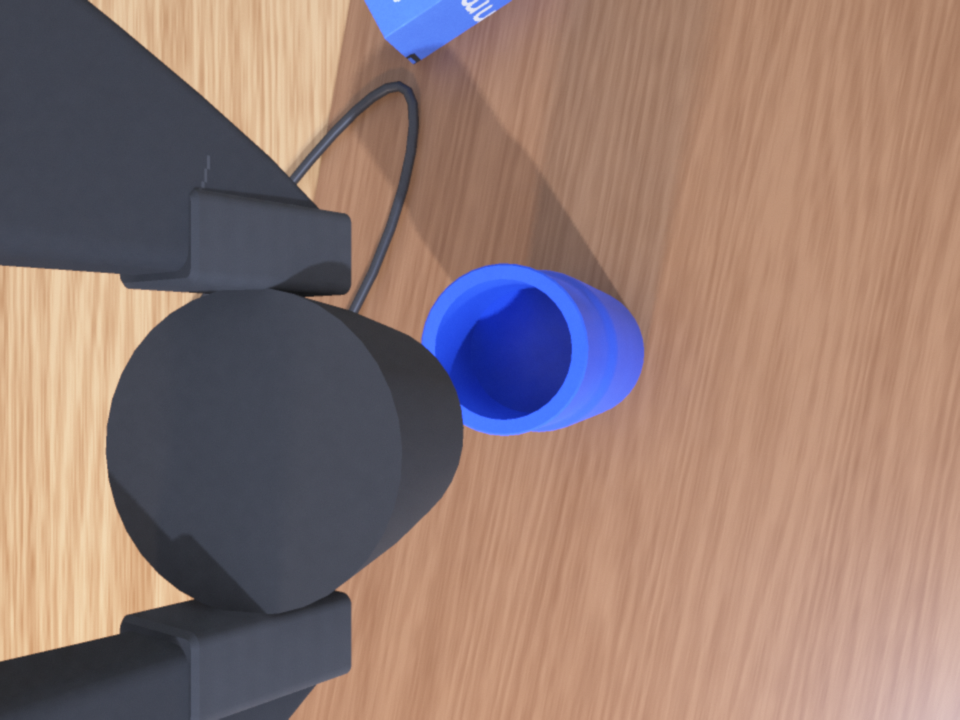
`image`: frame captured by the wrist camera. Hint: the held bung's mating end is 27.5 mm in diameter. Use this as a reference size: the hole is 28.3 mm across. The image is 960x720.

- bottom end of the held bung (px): [361, 429]
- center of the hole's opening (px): [502, 349]
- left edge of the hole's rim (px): [435, 349]
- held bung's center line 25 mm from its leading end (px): [259, 448]
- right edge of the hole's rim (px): [572, 349]
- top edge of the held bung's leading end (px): [361, 323]
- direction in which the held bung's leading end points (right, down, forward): [0.26, 0.00, 0.96]
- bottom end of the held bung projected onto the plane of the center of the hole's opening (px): [519, 399]
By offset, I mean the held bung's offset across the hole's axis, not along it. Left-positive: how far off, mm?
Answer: -3.6 mm
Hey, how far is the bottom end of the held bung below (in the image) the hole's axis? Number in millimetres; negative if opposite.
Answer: 10.0
